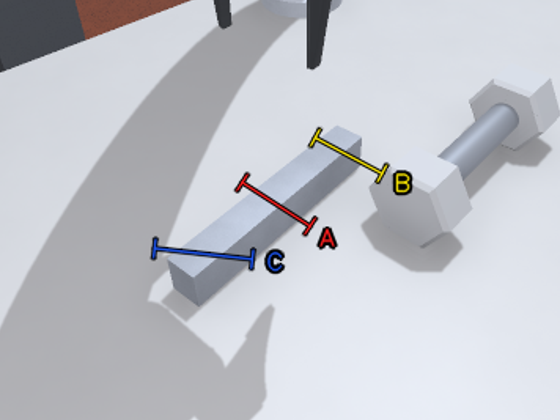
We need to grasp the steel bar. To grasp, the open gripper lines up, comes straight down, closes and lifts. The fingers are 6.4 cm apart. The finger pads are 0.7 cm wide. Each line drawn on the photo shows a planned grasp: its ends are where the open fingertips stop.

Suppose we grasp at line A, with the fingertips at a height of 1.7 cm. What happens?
It's held firmly, and lifts cleanly.
